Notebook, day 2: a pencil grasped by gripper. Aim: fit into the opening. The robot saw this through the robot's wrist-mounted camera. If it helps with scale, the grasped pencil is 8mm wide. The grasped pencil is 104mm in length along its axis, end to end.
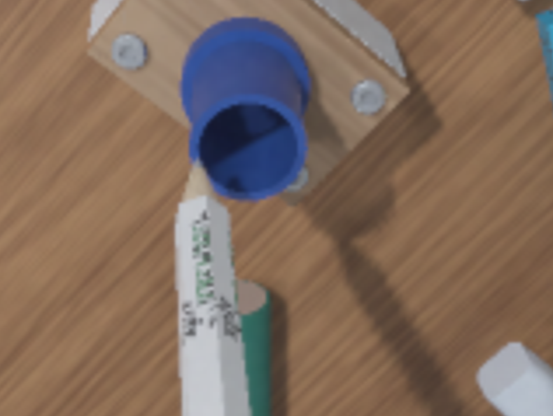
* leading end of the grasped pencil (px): (197, 161)
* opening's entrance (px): (248, 149)
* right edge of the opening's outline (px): (297, 148)
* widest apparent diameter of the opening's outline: 99 px
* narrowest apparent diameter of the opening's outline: 89 px
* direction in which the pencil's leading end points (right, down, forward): [-0.07, -0.62, 0.78]
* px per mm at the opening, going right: 6.3
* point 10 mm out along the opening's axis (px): (249, 178)
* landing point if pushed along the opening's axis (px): (198, 136)
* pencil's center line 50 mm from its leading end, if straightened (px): (190, 357)
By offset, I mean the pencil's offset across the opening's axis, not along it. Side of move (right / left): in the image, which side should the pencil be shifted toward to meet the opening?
Right
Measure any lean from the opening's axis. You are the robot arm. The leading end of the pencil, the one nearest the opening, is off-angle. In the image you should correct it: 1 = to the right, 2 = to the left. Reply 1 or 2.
1
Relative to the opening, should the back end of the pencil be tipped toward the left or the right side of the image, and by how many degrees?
Toward the left side, 3.0 degrees
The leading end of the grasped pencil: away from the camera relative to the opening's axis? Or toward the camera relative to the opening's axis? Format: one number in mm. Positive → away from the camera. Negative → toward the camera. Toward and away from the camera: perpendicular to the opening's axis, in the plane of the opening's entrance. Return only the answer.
-2.3
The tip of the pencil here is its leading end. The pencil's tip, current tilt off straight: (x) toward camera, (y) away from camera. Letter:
x
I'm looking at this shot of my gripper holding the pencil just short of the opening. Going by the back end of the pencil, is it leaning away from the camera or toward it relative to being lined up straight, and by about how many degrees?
Away from the camera, 4.2°
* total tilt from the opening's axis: 5.1 deg
